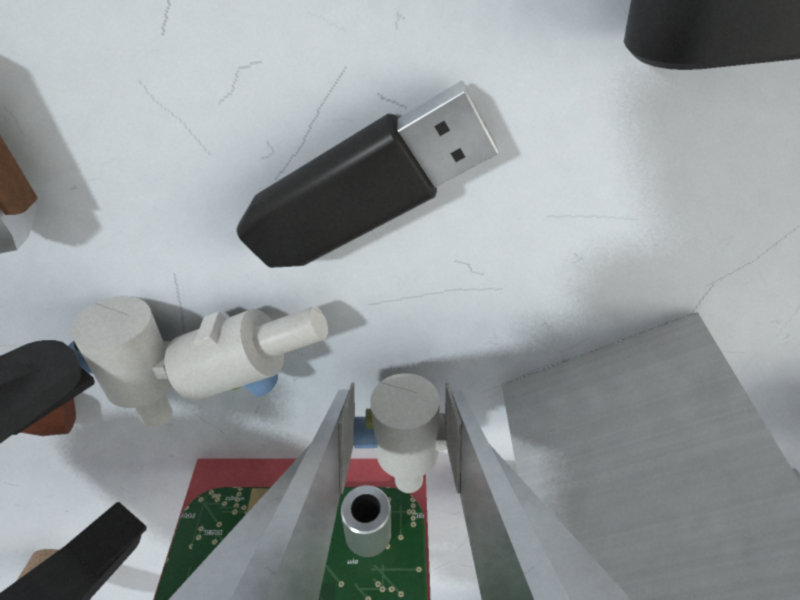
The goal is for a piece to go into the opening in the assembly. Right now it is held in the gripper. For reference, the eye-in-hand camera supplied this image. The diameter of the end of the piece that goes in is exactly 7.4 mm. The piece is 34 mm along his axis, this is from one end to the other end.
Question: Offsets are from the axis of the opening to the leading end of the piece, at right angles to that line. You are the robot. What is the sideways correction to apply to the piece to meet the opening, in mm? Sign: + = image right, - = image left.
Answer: -11.4 mm
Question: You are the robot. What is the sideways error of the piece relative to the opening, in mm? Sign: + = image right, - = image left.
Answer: +11.4 mm
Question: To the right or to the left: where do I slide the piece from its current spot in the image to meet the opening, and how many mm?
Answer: To the left, 11.4 mm
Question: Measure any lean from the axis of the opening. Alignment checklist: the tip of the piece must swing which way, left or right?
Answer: left
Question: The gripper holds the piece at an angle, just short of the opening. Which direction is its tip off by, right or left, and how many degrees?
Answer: Right, 2 degrees
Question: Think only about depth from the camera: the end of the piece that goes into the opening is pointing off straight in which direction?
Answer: Toward the camera
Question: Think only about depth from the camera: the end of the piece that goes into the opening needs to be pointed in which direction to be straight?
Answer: Away from the camera
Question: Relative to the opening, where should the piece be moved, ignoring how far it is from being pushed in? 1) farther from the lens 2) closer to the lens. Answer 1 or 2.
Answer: 2
